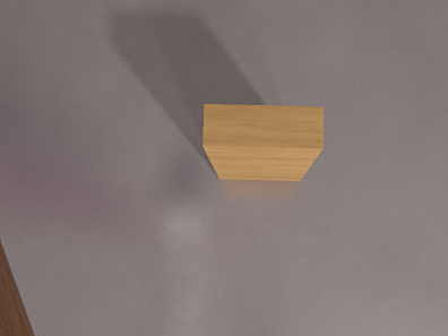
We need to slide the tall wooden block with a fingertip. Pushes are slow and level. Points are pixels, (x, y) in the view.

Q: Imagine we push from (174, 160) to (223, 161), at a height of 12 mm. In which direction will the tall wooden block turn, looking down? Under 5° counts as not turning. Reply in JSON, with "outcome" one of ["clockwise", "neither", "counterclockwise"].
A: {"outcome": "neither"}
